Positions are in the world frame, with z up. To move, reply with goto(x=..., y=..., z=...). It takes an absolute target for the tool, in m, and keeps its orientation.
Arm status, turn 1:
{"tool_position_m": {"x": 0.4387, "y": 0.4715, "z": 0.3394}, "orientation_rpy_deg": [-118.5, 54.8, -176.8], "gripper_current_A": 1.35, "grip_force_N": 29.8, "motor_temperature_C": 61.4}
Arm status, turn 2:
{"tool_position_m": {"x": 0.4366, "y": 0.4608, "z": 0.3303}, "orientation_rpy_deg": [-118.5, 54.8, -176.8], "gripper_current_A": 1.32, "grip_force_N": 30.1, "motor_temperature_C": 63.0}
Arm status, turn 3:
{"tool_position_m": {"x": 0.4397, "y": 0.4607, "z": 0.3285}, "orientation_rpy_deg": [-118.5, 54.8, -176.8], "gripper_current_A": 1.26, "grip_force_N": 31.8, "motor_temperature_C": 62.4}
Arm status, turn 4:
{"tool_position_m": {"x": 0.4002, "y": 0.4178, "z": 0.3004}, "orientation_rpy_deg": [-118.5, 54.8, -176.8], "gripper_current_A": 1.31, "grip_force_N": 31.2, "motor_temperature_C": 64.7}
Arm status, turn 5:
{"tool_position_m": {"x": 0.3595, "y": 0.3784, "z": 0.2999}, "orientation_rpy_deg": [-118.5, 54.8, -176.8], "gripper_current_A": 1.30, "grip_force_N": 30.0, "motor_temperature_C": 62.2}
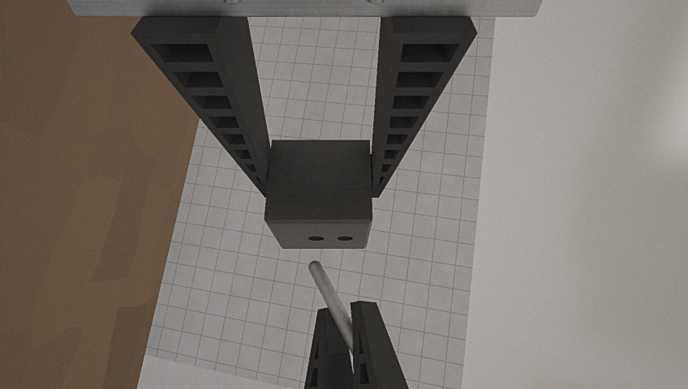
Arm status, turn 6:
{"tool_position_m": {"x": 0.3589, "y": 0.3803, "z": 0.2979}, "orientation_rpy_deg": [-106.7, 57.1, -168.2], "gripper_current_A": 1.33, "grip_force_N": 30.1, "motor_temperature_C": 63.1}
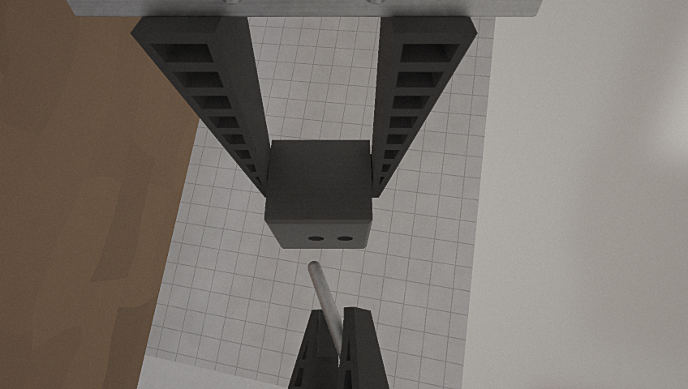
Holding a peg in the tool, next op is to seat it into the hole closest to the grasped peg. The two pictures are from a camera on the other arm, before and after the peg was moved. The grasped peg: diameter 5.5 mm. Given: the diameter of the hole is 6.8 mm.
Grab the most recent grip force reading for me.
30.1 N
